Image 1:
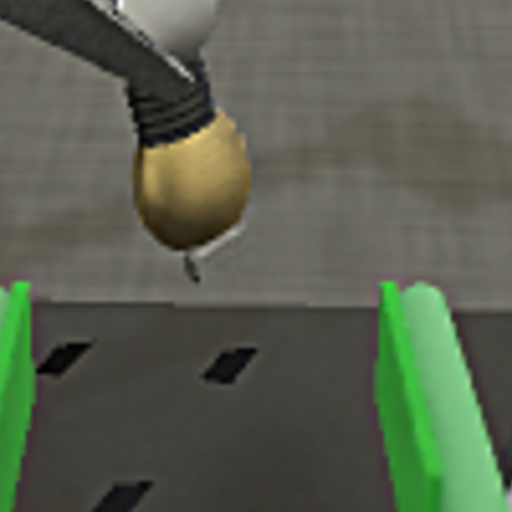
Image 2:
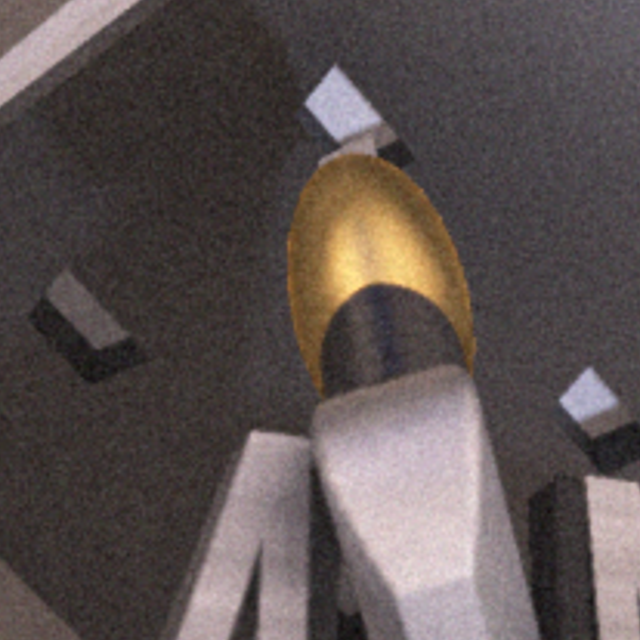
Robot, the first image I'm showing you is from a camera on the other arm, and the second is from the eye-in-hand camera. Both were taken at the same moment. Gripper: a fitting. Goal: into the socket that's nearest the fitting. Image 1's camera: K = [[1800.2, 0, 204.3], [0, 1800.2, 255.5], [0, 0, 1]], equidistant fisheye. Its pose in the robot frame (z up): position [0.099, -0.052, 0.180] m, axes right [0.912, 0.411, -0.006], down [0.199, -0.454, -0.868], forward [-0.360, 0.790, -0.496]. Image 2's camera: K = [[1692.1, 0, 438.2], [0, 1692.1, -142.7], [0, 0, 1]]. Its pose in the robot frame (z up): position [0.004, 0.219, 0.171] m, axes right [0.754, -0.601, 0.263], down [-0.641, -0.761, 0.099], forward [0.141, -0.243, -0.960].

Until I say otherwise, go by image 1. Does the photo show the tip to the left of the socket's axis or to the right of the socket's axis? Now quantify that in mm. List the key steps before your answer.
Tip at (216, 269), socket at (228, 365)
Gap along the axis ≈ 16.5 mm
Pushed straight in, it lands at (237, 360)
Its miss has a component of 9.1 px to the right
Scale that way ≈ 6.27 px/mm
Offset = 9.1 / 6.27 = 1.5 mm
Answer: Right, 1.5 mm

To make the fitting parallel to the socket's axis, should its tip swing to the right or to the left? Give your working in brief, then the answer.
Tip at (216, 269)
30 mm back along its center line: (170, 97)
If it were straight, that would be at (175, 90)
The difference has a component of 7.0 px to the left
At about 6.72 px/mm, that's 7.0 / 6.72 = 1.0 mm
Its back end leans asin(1.0 / 30) = 2° that way, so its tip points to the right
Answer: Left

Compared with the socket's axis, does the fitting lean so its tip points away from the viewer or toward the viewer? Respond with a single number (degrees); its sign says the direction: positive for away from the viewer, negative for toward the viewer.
4

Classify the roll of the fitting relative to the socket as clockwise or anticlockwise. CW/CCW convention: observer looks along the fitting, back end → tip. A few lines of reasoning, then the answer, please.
Across its tip, its midline runs from (193, 283) to (238, 254)
Matched to the socket, that would run from (204, 285) to (228, 252)
So it's rolled about 24° clockwise
Answer: Clockwise

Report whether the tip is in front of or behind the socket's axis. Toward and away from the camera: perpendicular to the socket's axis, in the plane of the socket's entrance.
Behind

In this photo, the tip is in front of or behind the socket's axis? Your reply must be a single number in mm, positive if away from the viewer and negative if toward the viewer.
0.8
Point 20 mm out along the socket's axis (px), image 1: (203, 253)
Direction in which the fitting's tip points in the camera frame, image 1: [0.23, 0.85, 0.47]
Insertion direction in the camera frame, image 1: [0.20, 0.89, 0.41]
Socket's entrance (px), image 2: (351, 132)
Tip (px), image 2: (357, 193)
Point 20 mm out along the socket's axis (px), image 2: (362, 231)
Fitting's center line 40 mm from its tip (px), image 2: (424, 518)
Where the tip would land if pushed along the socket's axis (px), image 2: (349, 115)
